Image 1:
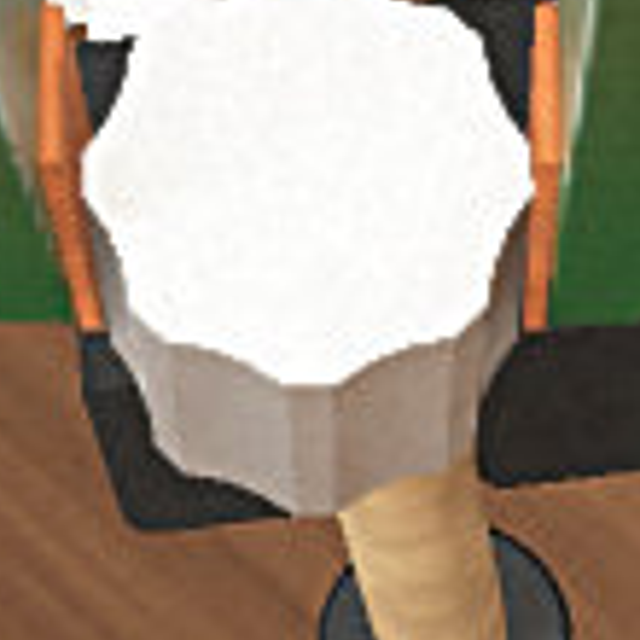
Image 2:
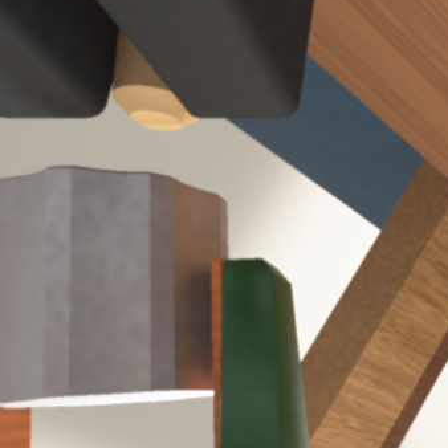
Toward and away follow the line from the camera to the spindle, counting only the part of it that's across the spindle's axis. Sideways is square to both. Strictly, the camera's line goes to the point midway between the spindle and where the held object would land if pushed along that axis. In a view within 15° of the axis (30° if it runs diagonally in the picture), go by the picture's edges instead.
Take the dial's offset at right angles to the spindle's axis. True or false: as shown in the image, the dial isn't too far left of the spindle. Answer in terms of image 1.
False

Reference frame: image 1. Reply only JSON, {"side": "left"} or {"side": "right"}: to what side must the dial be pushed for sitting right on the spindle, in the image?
{"side": "right"}

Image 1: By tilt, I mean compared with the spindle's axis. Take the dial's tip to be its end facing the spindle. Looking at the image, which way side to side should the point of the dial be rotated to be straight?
Right

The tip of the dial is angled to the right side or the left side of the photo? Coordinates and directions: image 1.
It is angled to the left side.

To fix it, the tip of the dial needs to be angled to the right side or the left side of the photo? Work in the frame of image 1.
It needs to be angled to the right side.

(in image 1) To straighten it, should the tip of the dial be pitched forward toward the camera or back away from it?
The tip should be pitched forward toward the camera.

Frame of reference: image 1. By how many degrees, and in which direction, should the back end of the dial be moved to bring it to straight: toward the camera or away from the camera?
2°, away from the camera

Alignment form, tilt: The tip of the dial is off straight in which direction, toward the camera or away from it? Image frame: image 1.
The tip is off straight by 2° away from the camera.

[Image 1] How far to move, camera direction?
0.7 mm toward the camera.

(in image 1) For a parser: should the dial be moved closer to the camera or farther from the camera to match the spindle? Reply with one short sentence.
It should be moved closer to the camera.
